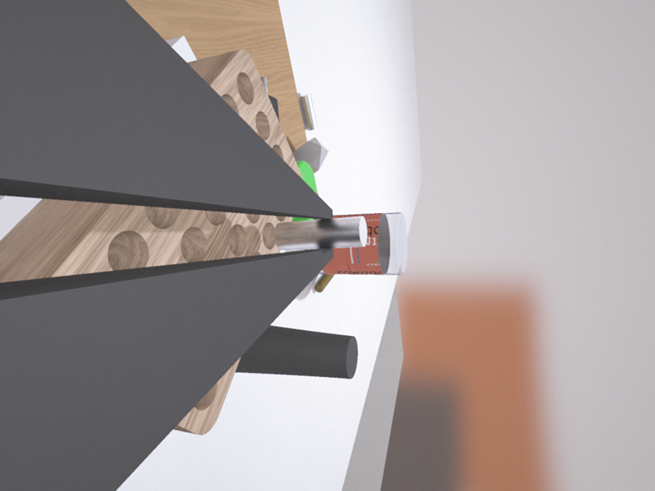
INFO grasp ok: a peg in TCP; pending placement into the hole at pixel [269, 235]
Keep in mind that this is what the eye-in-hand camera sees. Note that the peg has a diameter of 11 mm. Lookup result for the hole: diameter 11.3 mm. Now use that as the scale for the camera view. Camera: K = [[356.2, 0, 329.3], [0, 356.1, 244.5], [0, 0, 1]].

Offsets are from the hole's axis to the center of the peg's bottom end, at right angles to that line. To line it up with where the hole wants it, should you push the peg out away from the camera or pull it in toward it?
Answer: Push out

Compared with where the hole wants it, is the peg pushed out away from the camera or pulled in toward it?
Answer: Pulled in

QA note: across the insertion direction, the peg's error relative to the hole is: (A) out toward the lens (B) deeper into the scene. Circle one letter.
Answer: A

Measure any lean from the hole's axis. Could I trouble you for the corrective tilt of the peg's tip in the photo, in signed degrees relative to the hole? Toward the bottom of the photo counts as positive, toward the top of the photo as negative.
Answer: -2°

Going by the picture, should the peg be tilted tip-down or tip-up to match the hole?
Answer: tip-up
